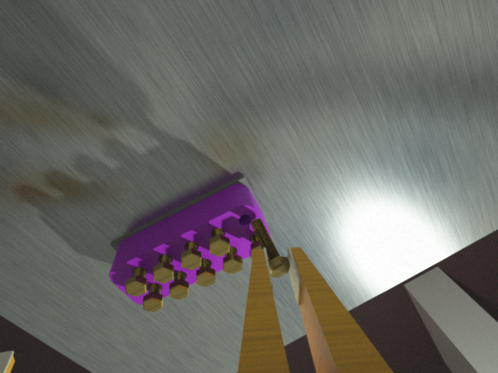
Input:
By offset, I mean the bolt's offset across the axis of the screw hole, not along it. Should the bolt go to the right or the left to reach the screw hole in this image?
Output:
The left
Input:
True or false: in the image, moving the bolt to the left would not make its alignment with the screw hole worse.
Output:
True
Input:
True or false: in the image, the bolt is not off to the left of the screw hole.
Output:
True
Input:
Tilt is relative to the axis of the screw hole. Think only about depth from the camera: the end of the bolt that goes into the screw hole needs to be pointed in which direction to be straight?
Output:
Away from the camera
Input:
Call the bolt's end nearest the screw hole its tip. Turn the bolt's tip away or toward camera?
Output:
away
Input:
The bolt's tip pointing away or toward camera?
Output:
toward
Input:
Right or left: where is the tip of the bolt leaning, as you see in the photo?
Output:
left
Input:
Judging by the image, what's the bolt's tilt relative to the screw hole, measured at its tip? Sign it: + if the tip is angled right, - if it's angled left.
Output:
-7°
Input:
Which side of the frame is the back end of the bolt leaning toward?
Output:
Right
